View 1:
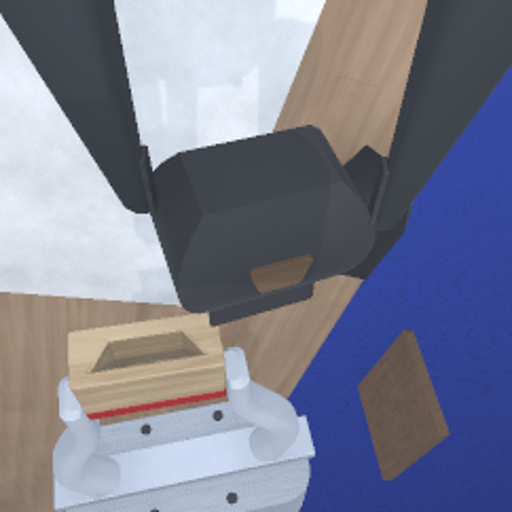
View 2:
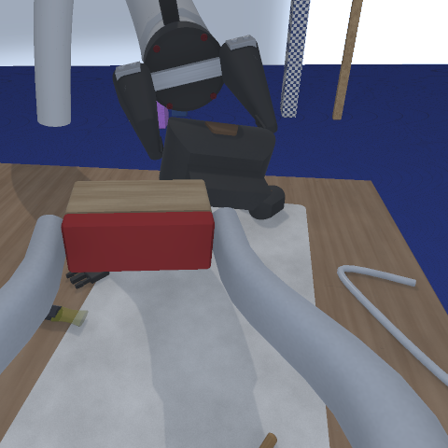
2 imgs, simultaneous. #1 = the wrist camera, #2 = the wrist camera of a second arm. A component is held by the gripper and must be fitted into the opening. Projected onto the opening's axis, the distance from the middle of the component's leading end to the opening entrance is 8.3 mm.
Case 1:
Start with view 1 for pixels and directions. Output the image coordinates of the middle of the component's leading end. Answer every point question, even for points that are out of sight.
[257, 301]

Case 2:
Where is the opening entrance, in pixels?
[146, 347]

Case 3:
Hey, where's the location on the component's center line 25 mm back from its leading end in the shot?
[258, 248]

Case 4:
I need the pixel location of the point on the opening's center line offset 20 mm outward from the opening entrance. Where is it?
[135, 310]

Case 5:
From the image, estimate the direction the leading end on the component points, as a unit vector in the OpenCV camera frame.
[-0.06, 0.51, 0.86]

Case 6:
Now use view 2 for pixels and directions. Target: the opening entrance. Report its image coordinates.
[140, 203]

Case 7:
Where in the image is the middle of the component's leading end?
[230, 199]

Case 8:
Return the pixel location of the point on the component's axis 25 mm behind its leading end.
[218, 167]

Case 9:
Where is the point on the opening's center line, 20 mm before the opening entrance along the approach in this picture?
[141, 174]

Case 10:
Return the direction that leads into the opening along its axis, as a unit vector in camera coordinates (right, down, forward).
[0.05, 0.53, -0.85]

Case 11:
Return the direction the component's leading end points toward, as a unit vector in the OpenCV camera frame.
[0.07, 0.53, -0.85]

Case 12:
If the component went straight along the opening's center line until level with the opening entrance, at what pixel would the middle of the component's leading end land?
[235, 212]

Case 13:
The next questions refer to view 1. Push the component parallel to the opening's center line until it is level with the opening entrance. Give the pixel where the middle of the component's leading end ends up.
[256, 316]

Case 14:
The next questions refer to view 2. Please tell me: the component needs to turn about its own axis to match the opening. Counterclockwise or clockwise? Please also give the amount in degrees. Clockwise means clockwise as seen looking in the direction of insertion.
clockwise, 8°

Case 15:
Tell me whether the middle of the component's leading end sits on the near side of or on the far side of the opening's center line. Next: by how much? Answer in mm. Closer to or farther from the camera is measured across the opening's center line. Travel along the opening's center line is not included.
far side, 10.3 mm

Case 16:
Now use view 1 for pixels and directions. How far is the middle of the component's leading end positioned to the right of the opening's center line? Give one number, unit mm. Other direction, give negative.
+33.3

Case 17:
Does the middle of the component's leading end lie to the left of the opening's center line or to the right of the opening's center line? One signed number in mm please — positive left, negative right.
-33.3
